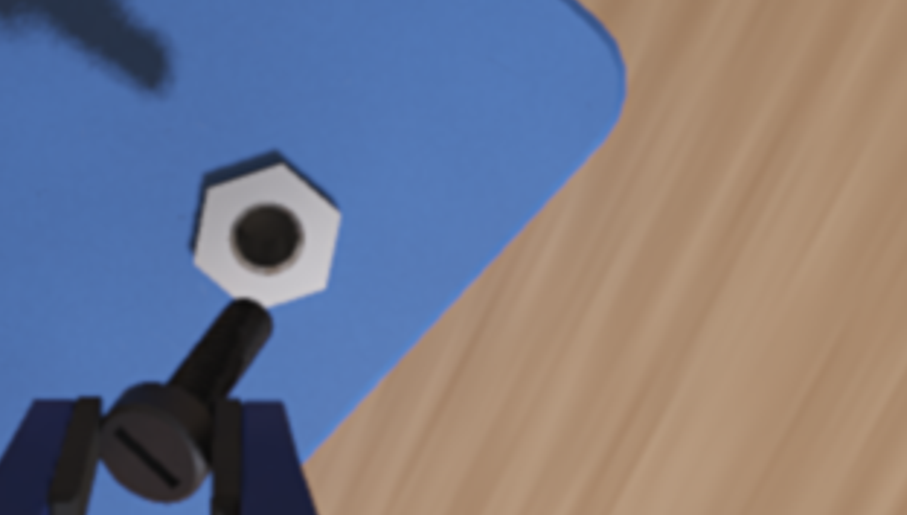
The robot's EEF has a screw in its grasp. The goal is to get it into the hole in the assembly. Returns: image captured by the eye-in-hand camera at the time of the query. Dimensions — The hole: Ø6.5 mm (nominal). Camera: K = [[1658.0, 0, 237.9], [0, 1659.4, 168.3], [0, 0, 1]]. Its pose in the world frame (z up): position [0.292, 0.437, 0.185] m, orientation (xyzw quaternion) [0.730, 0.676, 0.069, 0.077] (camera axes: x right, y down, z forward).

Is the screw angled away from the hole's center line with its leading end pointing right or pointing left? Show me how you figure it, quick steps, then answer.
Leading end at [249, 319]
20 mm back along its center line: [153, 448]
If it were straight, that would be at [250, 396]
The difference has a component of 97.5 px left
At about 12.83 px/mm, that's 97.5 / 12.83 = 7.6 mm
Its tail end leans asin(7.6 / 20) = 22° that way, so its leading end points right
Answer: right
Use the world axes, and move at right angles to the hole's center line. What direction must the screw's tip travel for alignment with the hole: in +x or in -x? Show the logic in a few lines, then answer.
Move right ≈ 1.8 mm, along [0.08, 1.00, 0.00]
Move down in the image ≈ -2.0 mm, along [1.00, -0.08, 0.00]
x: 1.8 × 0.08 + -2.0 × 1.0 = -1.9 mm
Answer: -x
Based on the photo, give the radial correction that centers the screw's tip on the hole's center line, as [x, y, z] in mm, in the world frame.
[-1.9, 2.0, 0.0]
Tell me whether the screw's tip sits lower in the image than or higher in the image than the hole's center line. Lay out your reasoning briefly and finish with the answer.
Leading end at [249, 319], hole at [267, 238]
Gap along the axis ≈ 21.0 mm
Pushed straight in, it lands at [248, 258]
Its miss has a component of 19.3 px down in the image
Scale that way ≈ 9.6 px/mm
Offset = 19.3 / 9.6 = 2.0 mm
Answer: lower
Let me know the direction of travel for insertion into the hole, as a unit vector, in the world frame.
[0.00, 0.00, -1.00]
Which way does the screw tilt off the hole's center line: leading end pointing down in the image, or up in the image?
up
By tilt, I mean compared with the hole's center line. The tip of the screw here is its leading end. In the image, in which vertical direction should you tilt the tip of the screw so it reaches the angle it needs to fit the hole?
Down
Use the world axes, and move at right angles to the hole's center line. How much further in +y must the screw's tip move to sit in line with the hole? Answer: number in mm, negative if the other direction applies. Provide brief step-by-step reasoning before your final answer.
Move right ≈ 1.8 mm, along [0.08, 1.00, 0.00]
Move down in the image ≈ -2.0 mm, along [1.00, -0.08, 0.00]
y: 1.8 × 1.0 + -2.0 × -0.08 = 2.0 mm
Answer: 2.0
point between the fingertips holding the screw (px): [159, 420]
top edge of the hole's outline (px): [267, 207]
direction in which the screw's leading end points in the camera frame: [0.38, -0.44, 0.81]
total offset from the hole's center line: 2.7 mm
